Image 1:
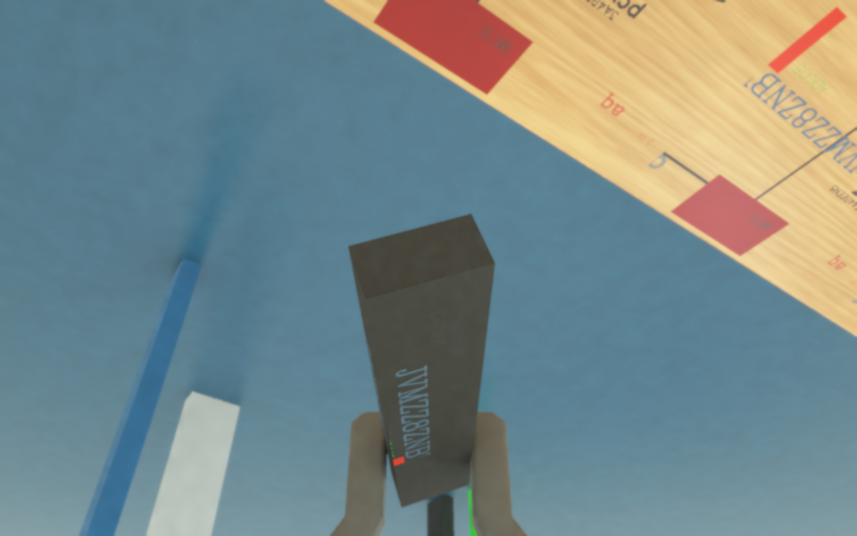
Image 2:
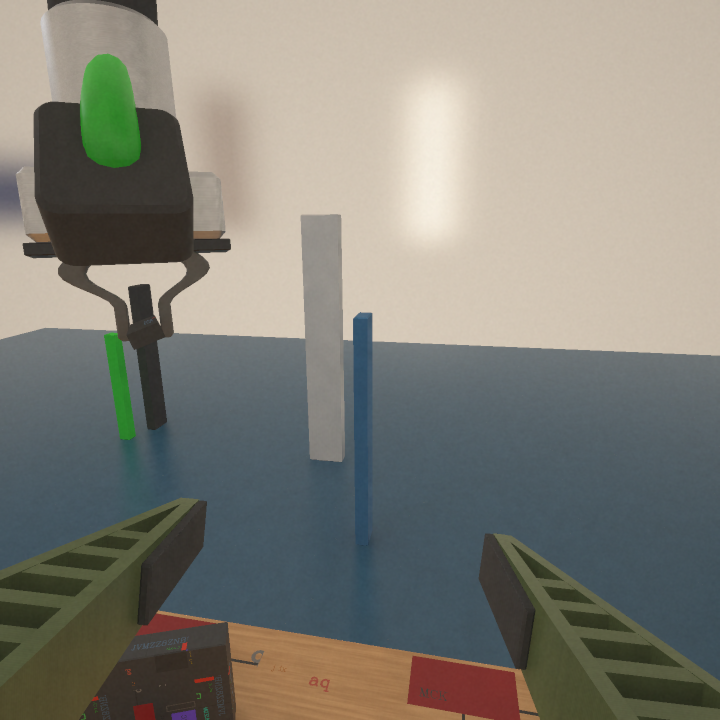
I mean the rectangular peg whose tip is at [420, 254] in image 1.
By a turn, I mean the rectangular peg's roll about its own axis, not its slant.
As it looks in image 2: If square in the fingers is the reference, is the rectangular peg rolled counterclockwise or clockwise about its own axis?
Counterclockwise
